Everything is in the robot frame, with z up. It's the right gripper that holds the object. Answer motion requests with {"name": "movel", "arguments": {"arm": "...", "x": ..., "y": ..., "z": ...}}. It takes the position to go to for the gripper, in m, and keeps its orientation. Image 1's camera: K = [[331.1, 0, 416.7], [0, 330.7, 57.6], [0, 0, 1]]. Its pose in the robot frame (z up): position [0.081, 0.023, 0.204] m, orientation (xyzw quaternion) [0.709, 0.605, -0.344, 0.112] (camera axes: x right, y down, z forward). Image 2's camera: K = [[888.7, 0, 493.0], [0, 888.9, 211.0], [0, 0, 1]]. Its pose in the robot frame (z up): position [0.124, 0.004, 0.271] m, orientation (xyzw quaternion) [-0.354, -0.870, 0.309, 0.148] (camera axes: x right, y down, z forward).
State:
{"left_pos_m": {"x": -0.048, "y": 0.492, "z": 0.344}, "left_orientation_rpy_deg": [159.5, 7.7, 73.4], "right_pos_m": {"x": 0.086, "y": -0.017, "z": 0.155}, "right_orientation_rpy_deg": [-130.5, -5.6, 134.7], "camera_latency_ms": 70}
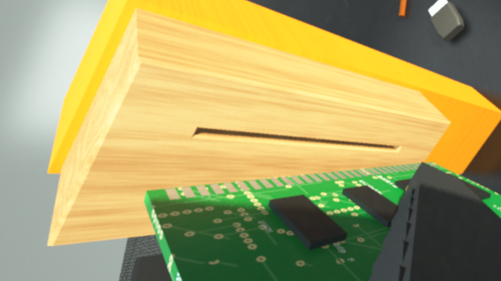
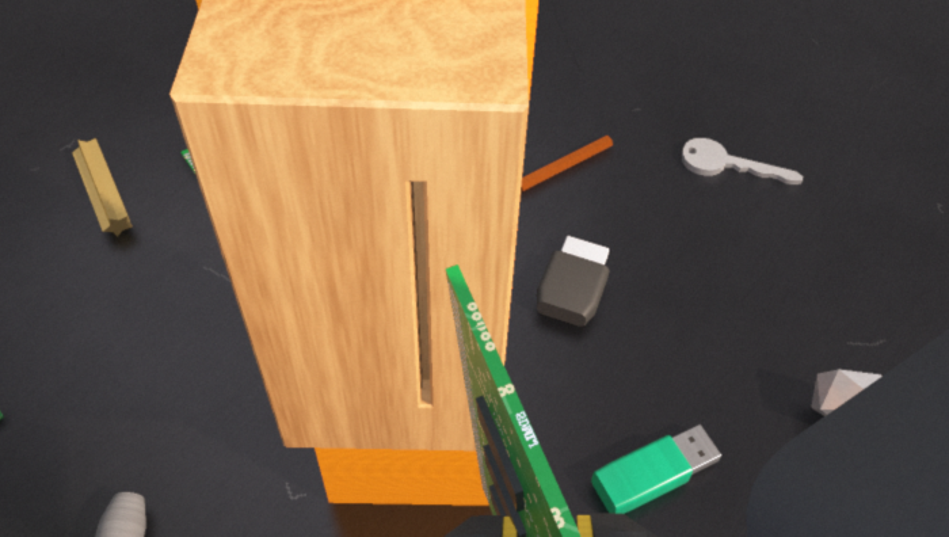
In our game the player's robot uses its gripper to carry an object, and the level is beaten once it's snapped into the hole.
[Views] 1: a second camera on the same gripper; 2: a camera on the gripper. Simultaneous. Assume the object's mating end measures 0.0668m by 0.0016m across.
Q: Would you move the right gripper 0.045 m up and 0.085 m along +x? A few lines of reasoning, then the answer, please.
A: Now at {"x": 0.086, "y": -0.017, "z": 0.155}
Move by {"x": 0.085, "y": 0.000, "z": 0.045}
x: 0.086 + 0.085 = 0.171
y: -0.017 + 0.000 = -0.017
z: 0.155 + 0.045 = 0.200
Final answer: {"name": "movel", "arguments": {"arm": "right", "x": 0.171, "y": -0.017, "z": 0.200}}
